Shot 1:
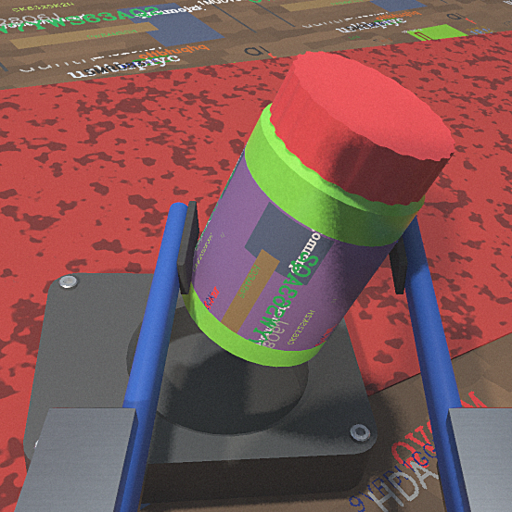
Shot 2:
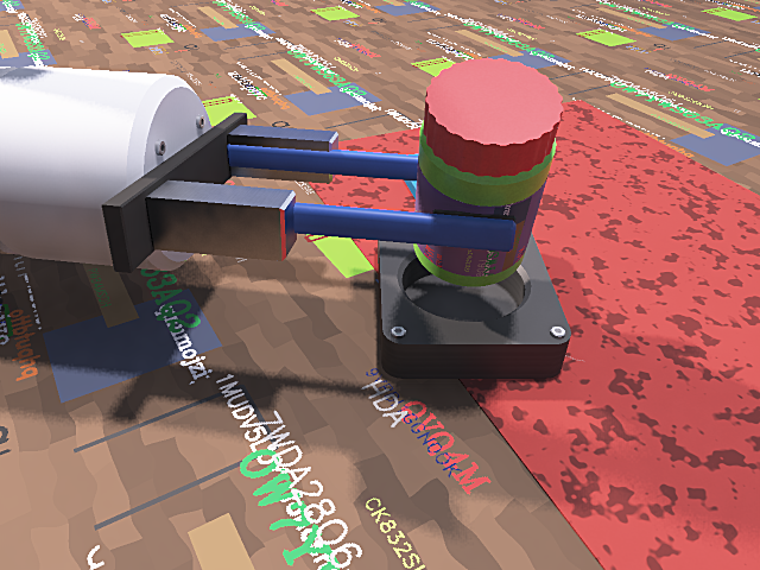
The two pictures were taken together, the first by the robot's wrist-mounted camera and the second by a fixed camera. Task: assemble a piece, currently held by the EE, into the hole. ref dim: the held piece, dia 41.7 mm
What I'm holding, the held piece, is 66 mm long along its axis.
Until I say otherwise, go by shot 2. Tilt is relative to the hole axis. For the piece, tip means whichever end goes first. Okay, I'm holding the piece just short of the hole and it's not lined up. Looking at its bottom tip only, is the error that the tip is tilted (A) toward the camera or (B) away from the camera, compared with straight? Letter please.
B
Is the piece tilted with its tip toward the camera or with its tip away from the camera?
It's tilted 17° with its tip away from the camera.
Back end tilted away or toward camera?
toward
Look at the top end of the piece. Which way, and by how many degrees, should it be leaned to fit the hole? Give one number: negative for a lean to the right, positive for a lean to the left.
+2°
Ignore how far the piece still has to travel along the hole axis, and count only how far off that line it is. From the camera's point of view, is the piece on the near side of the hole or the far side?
The near side.
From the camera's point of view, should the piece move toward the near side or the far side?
Toward the far side.
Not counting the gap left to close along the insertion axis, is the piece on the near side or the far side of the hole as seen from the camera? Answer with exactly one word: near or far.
near
